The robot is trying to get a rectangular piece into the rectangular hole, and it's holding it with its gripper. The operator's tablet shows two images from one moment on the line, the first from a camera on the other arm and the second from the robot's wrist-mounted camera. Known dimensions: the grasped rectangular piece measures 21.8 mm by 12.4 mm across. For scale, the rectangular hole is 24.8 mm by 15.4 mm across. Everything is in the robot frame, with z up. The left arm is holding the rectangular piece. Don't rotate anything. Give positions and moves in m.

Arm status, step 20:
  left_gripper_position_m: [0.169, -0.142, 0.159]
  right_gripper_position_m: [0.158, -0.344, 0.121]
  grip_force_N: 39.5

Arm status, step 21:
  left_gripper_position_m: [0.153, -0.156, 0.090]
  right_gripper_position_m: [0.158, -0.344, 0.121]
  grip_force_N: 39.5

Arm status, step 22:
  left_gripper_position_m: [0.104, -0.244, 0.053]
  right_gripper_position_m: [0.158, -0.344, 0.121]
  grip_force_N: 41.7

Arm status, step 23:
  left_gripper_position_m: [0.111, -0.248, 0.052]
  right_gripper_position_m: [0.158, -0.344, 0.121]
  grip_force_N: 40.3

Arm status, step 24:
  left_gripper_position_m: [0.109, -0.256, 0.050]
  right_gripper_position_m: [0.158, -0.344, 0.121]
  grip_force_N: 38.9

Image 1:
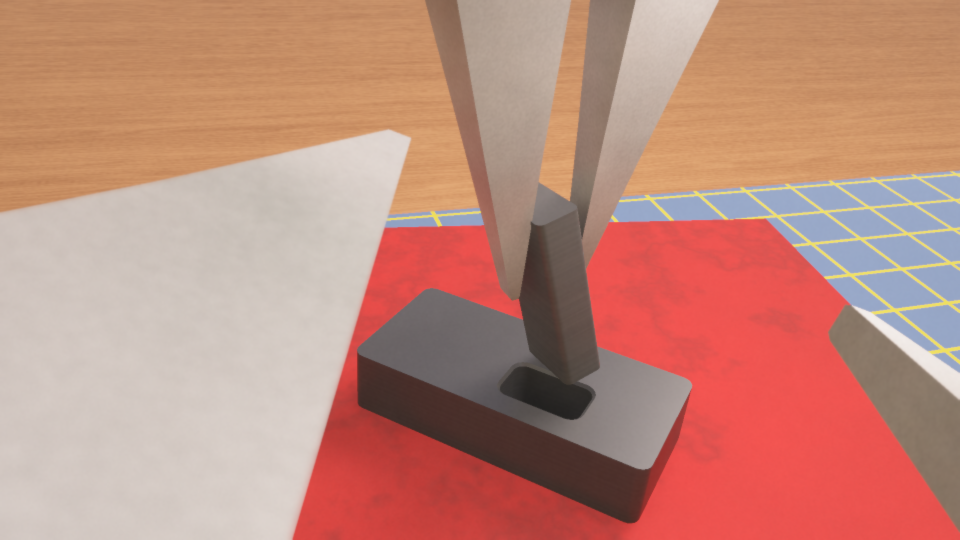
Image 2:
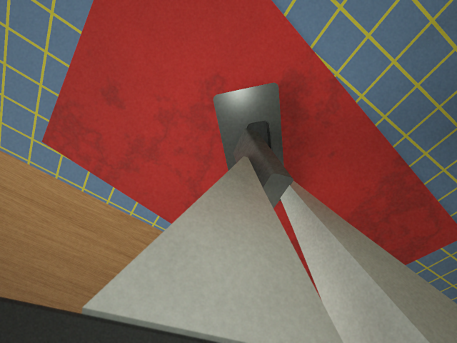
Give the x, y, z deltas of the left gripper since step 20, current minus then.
[-0.060, -0.114, -0.109]
